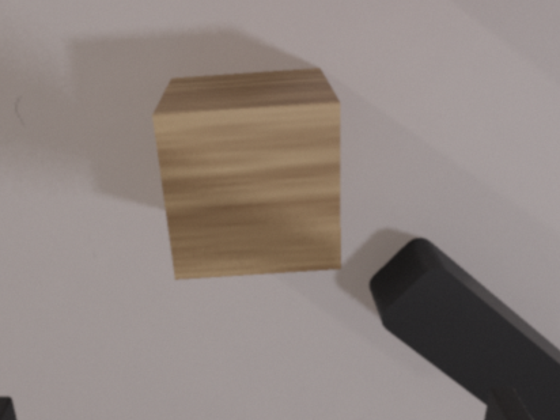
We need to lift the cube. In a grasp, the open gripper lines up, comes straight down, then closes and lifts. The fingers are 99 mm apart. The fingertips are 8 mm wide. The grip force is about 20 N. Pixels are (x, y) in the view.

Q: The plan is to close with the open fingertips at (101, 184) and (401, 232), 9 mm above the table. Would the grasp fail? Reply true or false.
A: false
